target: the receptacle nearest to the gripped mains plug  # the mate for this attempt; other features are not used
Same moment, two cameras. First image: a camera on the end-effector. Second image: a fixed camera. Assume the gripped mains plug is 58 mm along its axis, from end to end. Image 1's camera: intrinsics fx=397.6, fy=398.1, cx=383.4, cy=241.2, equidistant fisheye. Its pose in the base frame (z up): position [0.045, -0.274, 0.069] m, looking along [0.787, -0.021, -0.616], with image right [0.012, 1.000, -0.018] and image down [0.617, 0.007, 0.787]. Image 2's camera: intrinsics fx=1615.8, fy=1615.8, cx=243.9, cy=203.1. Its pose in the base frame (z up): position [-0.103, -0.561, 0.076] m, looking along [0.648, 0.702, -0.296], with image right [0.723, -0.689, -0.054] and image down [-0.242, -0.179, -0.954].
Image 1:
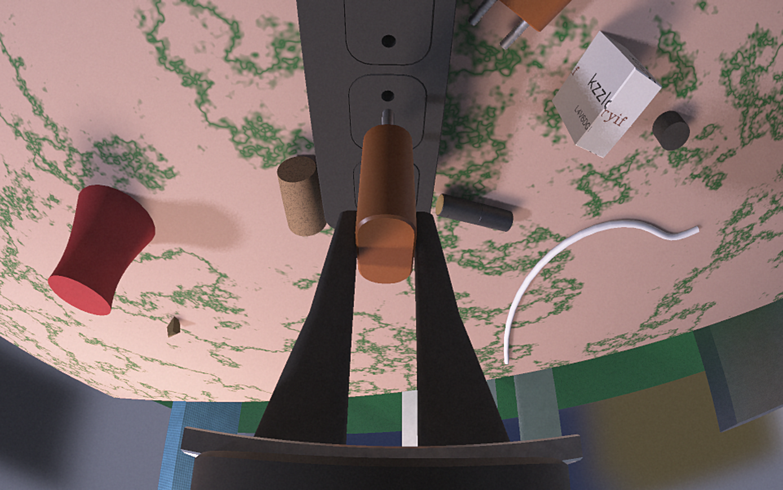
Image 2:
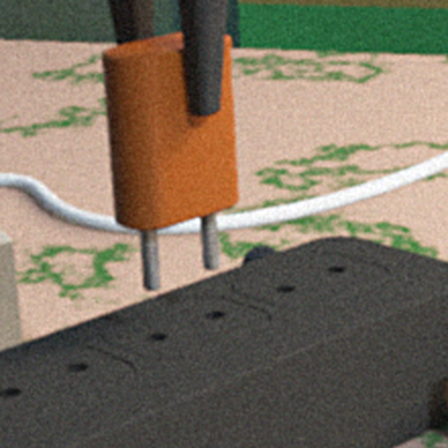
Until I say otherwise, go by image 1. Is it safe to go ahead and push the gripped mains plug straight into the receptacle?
Yes. It's lined up and straight, so push it straight in.

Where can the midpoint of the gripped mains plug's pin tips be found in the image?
(387, 132)

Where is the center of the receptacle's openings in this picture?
(387, 115)

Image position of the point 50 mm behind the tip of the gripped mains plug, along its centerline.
(386, 231)

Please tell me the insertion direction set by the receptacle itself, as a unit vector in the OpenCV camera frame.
[0.02, -0.79, 0.62]

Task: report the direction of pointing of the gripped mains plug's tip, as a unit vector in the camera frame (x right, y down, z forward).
[0.02, -0.79, 0.61]

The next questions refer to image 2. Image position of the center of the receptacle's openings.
(186, 326)

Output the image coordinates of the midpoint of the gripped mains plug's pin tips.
(182, 278)

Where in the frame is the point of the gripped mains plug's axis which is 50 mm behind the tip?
(169, 78)

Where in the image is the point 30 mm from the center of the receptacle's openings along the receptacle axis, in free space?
(178, 210)

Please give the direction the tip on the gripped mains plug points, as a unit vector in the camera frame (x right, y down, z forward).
[0.05, 0.95, 0.29]

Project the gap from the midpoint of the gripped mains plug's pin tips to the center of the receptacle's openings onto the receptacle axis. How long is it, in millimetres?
12.4 mm

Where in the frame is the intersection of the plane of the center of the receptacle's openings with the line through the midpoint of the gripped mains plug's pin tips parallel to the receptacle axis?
(185, 325)

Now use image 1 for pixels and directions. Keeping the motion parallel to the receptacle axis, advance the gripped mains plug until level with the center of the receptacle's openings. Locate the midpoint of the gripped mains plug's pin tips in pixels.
(388, 115)

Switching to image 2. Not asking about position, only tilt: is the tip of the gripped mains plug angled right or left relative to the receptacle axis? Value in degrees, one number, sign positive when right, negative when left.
0
